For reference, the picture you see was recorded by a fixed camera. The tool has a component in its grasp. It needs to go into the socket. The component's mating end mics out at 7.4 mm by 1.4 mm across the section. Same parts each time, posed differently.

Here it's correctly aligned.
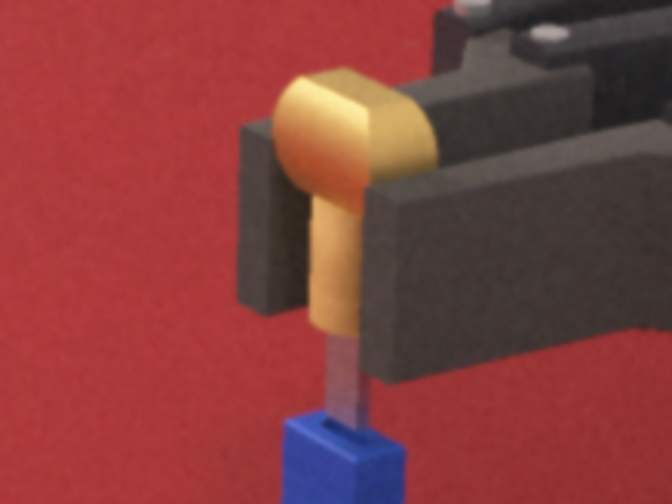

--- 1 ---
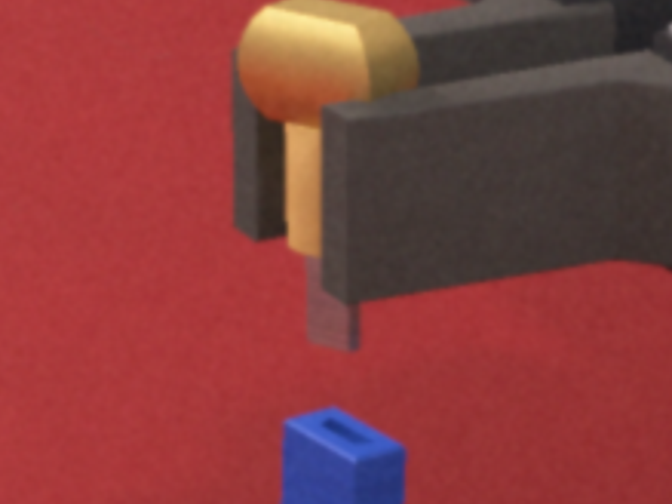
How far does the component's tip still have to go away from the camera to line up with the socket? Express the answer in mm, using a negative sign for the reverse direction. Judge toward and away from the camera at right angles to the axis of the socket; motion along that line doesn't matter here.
-3.7
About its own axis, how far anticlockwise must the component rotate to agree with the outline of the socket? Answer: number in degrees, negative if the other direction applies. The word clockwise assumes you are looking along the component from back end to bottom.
-17
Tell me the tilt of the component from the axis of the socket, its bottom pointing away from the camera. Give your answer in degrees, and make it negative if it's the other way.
0
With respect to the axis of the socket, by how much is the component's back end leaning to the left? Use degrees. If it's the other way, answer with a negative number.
2
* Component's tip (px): (331, 345)
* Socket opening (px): (344, 431)

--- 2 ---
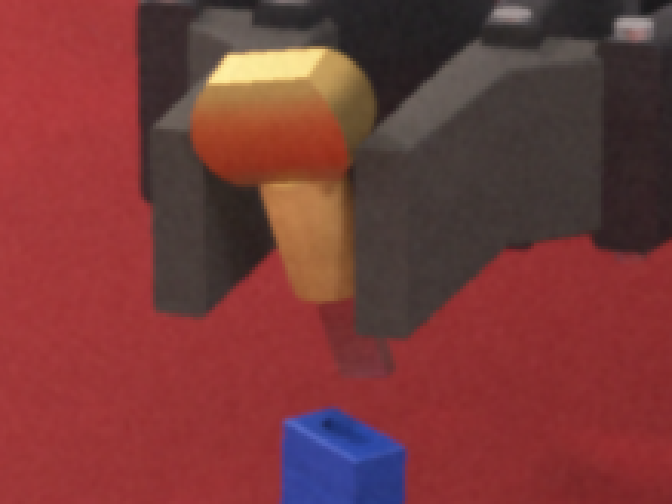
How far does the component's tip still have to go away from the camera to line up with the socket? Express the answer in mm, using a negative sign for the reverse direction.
2.3
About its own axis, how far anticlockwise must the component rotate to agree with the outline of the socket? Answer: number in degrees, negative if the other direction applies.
-30
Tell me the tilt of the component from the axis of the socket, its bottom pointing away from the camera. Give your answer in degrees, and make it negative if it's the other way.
7
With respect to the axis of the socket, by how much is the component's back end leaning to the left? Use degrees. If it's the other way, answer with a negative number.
17
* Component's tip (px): (366, 374)
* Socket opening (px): (344, 431)
